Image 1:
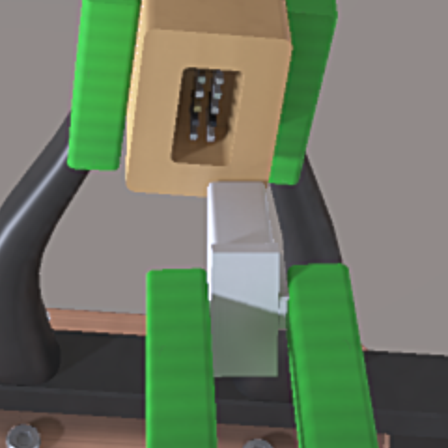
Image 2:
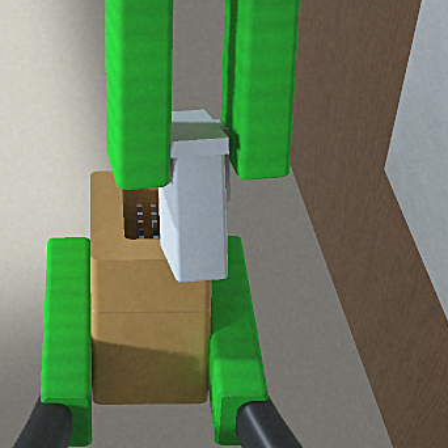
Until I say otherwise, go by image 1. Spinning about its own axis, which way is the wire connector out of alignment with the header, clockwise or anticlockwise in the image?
It's out anticlockwise.

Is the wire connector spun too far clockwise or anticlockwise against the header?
anticlockwise

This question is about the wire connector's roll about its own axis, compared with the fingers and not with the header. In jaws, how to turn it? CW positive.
-2°

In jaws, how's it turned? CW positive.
+2°

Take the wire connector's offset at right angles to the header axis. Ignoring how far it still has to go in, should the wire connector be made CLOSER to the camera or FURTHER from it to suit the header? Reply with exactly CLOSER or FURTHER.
CLOSER

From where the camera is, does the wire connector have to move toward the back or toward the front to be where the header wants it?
front

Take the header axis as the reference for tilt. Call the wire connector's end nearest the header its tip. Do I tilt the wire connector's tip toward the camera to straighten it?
Yes.

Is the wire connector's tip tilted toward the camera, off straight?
No.

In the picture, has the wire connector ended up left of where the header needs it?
No
